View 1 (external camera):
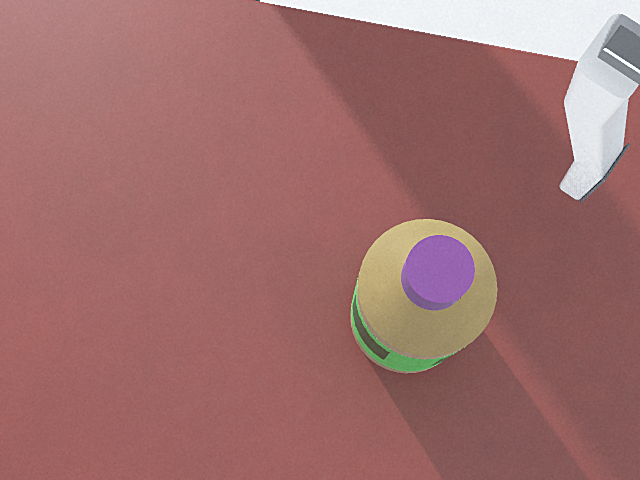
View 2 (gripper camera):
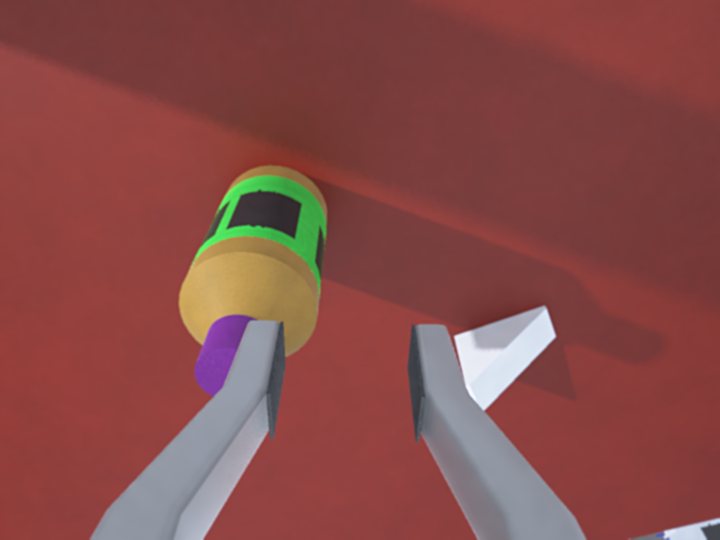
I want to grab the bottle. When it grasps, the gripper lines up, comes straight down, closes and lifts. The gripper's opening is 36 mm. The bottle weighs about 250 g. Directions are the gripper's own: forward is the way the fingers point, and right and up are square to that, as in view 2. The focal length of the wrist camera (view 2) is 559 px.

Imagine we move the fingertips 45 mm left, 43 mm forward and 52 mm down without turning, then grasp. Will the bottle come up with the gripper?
Yes

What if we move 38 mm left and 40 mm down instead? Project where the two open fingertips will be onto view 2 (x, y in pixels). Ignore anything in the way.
(173, 437) and (284, 439)

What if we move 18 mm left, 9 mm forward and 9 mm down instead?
(230, 344) and (347, 347)
